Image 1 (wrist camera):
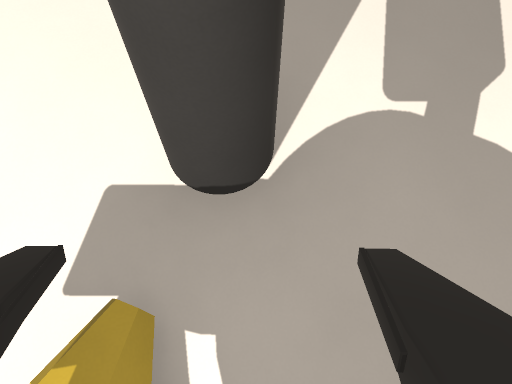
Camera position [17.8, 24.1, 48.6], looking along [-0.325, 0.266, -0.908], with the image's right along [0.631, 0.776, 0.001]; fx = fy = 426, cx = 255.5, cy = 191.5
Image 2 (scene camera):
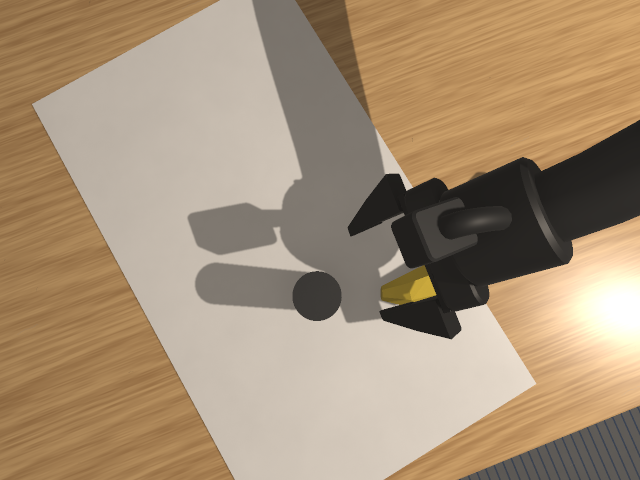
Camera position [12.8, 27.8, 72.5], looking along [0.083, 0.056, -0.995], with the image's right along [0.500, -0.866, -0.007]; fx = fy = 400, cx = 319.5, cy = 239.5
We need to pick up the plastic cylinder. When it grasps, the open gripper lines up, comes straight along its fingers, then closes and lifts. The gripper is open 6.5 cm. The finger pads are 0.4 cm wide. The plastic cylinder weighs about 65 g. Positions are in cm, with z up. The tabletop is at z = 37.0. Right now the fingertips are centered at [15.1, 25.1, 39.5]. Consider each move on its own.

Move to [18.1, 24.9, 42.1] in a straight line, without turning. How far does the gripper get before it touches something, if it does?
All the way

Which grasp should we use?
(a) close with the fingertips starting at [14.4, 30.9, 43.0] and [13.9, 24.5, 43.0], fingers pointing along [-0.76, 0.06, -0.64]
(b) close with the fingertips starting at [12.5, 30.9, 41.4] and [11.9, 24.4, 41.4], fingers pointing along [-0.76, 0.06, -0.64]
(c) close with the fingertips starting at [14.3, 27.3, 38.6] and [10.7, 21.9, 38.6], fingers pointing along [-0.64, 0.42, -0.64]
(b)

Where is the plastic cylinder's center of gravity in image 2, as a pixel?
[317, 293]

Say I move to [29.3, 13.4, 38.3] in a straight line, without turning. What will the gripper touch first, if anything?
The banana

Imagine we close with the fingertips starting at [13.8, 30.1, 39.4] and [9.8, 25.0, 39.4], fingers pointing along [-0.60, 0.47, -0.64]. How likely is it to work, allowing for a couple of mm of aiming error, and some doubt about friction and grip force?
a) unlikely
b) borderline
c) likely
c

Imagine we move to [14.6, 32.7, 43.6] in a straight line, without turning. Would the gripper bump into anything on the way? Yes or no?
Yes
